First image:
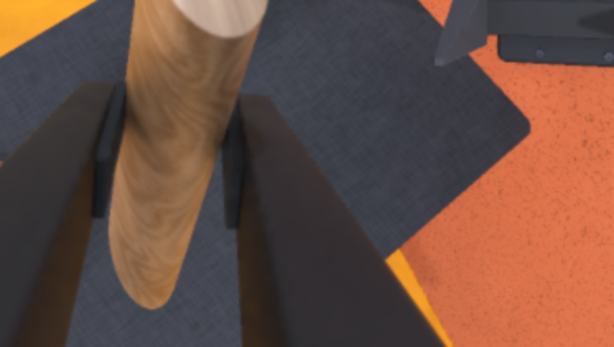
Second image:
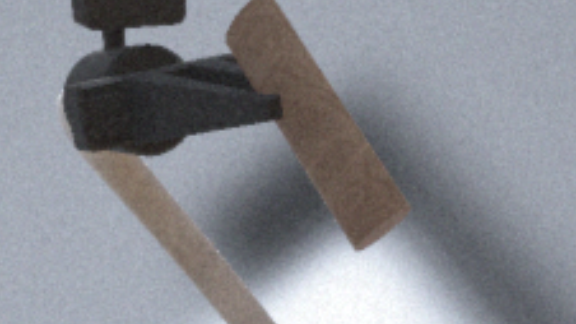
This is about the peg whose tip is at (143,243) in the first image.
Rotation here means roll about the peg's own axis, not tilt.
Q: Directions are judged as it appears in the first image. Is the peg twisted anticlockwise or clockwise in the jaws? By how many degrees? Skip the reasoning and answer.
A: Anticlockwise, 15.4°
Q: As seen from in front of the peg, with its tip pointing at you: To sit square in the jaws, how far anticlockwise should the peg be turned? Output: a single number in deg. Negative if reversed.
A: 15.4
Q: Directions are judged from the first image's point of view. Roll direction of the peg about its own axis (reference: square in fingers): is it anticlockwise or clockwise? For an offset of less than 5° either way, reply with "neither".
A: Anticlockwise
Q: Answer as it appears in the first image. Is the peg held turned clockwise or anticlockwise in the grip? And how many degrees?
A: Anticlockwise, 15.4°
